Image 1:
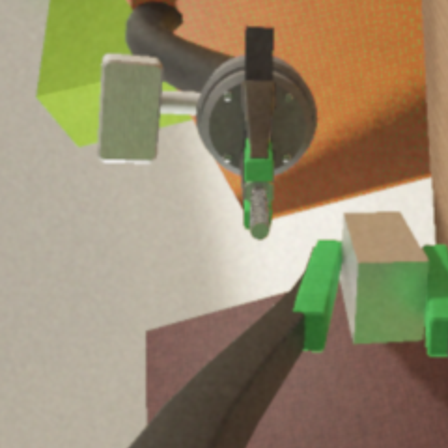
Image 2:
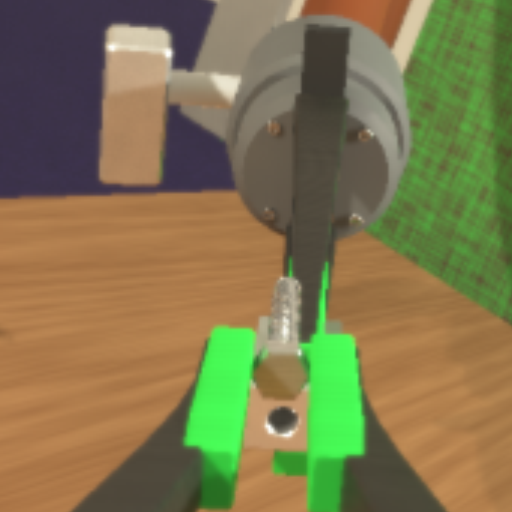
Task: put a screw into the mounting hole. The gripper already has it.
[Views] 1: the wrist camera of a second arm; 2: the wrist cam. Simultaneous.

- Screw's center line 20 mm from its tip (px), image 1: (259, 210)

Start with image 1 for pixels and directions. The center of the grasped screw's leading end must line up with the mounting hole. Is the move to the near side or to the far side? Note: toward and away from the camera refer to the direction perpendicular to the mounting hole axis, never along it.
Far side
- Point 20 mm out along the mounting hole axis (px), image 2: (277, 470)
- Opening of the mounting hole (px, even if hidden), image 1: (372, 237)
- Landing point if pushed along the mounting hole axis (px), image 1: (259, 235)
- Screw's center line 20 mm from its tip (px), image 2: (284, 324)
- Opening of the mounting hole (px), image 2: (282, 421)
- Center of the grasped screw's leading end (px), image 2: (287, 289)

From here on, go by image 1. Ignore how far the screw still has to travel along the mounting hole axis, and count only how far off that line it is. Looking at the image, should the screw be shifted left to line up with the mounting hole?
No

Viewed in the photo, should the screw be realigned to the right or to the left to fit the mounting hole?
Right
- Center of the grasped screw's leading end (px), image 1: (259, 231)
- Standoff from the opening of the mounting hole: 0.2 cm
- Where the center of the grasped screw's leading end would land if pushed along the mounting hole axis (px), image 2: (287, 285)
